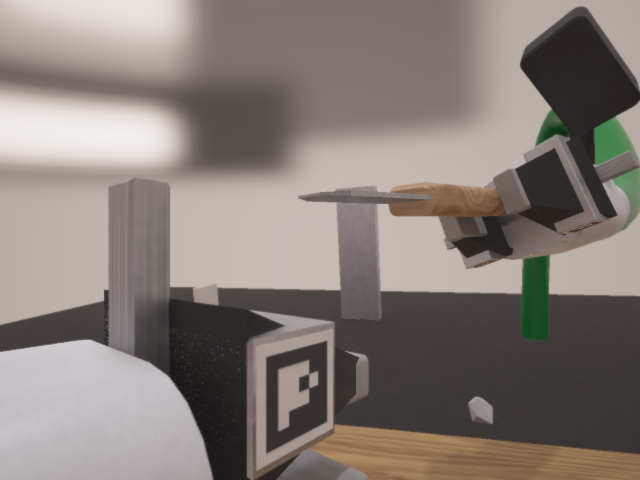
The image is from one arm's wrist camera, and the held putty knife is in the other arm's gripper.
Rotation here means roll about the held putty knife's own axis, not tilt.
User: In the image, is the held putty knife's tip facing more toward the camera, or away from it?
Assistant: toward

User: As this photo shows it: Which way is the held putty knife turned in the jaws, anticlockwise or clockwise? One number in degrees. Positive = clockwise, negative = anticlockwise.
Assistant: 22.4

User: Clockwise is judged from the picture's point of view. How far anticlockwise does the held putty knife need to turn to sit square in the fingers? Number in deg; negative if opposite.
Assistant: 22.4
